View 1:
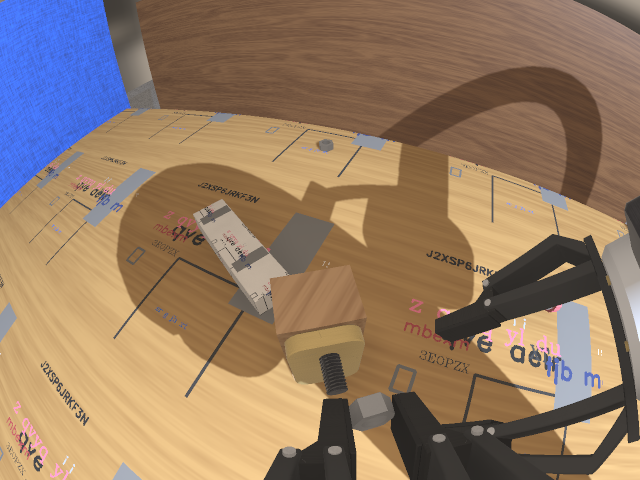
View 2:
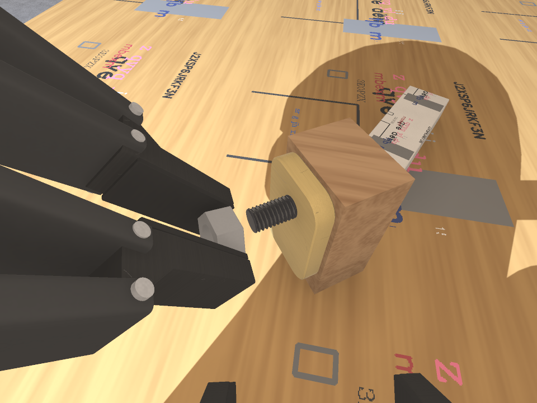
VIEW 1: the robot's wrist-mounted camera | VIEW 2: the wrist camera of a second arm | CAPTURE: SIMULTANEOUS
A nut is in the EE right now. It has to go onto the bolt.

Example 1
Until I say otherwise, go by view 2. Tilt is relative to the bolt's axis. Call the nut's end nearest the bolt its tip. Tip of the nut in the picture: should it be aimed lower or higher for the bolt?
higher

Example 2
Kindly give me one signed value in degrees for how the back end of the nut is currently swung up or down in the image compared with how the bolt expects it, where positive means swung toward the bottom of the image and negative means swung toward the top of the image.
-5°

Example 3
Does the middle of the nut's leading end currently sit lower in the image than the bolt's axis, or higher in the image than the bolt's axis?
lower

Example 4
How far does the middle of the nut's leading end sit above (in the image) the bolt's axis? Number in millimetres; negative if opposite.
-2.0

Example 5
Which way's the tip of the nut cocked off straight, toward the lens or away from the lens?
Away

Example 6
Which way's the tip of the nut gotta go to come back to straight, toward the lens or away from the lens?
Toward

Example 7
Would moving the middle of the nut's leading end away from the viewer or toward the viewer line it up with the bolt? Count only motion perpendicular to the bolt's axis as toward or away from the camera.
away

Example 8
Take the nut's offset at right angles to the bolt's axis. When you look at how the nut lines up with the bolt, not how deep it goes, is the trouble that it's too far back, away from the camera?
No
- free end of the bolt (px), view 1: [337, 392]
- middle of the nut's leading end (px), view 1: [367, 403]
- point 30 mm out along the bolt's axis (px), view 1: [351, 446]
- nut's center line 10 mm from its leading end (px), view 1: [374, 421]
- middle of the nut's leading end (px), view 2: [233, 233]
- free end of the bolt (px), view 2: [250, 221]
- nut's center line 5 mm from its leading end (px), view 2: [221, 236]
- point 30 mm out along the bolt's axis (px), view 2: [185, 245]
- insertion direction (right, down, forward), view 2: [0.90, -0.32, 0.30]
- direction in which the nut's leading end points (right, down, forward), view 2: [0.85, -0.21, 0.48]
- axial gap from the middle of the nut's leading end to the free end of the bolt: 12.0 mm
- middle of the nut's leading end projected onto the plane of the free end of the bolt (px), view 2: [262, 222]
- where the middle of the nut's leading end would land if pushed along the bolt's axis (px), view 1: [361, 380]
